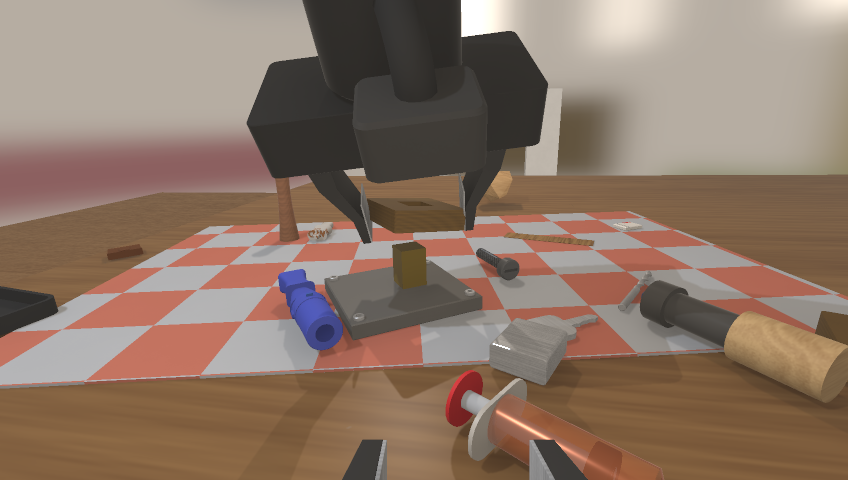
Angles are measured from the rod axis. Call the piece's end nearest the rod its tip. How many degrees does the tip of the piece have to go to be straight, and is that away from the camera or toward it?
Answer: 2.9°, away from the camera
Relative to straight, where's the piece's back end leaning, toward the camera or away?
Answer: It's leaning away from the camera.
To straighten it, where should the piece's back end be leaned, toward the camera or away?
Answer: It should be leaned toward the camera.
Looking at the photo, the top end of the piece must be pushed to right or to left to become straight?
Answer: left
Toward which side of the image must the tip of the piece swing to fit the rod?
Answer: Right
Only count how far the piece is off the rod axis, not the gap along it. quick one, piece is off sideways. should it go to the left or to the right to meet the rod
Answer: to the left
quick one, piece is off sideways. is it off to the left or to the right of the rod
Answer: to the right
